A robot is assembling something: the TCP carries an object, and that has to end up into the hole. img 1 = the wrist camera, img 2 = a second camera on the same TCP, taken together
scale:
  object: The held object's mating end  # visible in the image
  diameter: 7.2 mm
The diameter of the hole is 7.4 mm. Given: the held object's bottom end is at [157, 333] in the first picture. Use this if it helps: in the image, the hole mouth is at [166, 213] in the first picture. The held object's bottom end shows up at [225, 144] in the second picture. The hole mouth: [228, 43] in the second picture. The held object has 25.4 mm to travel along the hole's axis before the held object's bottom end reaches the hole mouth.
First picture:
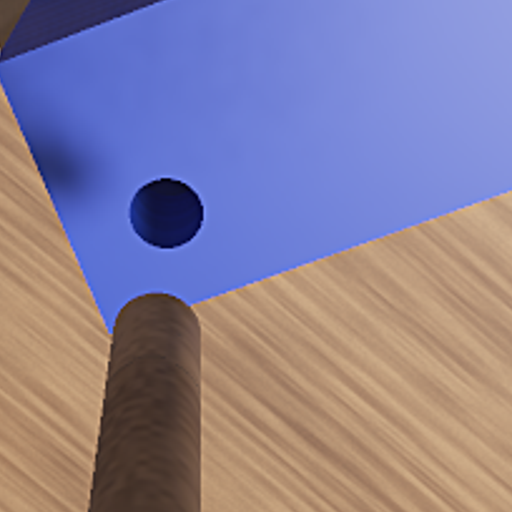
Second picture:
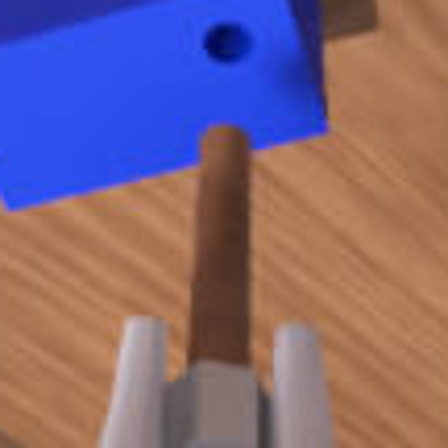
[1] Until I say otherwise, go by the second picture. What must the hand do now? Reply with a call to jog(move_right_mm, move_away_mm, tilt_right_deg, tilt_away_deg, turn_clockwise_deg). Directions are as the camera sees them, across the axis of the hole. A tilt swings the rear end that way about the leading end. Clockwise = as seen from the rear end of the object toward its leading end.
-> jog(0.0, 0.0, 0, 0, 0)

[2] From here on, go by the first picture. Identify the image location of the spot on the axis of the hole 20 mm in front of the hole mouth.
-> [159, 304]

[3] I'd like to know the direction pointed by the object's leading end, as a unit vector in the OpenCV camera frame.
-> [0.03, -0.19, 0.98]

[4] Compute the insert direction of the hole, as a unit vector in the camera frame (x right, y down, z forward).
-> [0.03, -0.18, 0.98]

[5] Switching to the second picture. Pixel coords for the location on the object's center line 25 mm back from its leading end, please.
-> [221, 266]

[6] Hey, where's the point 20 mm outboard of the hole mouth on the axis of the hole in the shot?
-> [226, 121]

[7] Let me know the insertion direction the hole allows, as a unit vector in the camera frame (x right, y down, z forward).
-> [0.08, -0.67, 0.74]

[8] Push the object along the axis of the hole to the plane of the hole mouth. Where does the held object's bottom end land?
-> [228, 43]

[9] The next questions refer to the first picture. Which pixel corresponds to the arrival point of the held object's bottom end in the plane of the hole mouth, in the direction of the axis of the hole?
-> [166, 213]
